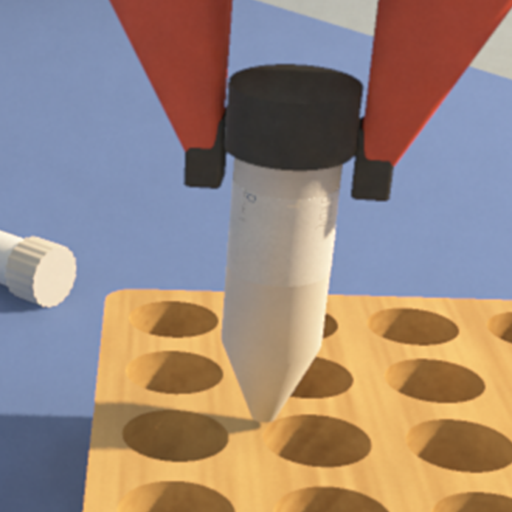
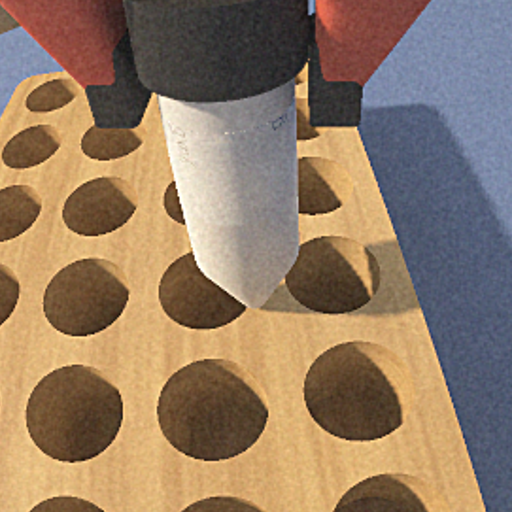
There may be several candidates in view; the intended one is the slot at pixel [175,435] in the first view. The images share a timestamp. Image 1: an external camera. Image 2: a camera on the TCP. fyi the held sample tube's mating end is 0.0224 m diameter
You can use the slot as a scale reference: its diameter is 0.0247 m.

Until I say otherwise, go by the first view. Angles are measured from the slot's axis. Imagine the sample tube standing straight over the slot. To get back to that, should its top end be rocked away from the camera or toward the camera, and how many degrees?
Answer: Away from the camera, 2.7 degrees.
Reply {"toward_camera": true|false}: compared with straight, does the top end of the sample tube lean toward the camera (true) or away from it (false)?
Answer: {"toward_camera": true}
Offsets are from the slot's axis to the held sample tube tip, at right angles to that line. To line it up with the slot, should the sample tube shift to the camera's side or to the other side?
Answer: the camera's side
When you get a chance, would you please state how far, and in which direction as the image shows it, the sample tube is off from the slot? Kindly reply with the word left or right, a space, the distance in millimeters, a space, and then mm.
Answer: right 20.0 mm
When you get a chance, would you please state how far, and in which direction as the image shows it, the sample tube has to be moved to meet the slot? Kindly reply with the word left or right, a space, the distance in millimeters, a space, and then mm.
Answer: left 20.0 mm
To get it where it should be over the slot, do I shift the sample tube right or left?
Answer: left
